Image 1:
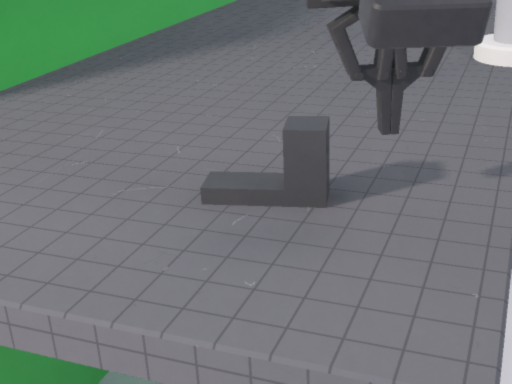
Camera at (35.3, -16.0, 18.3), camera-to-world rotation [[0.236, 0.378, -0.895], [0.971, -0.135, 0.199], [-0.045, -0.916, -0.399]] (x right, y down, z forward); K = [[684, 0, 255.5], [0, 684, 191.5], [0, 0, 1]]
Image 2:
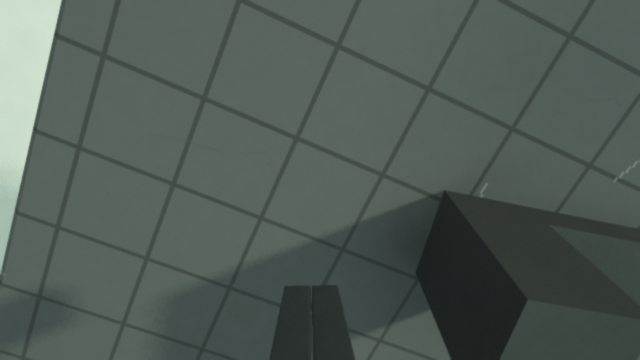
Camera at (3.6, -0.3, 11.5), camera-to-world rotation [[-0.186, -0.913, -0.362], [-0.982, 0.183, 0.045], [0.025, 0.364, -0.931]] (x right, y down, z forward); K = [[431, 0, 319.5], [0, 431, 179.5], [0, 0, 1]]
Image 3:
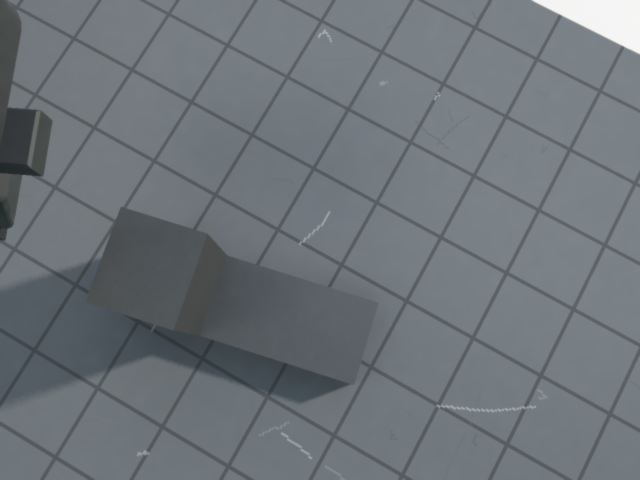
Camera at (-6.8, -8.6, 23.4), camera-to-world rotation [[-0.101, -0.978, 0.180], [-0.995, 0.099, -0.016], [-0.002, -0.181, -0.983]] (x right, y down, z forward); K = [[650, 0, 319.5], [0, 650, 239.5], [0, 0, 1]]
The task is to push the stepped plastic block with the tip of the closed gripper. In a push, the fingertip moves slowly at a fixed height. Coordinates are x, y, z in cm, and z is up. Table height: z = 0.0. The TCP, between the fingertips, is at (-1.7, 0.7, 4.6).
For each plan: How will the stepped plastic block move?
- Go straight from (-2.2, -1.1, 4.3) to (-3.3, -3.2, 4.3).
It slides along with almost no turn.
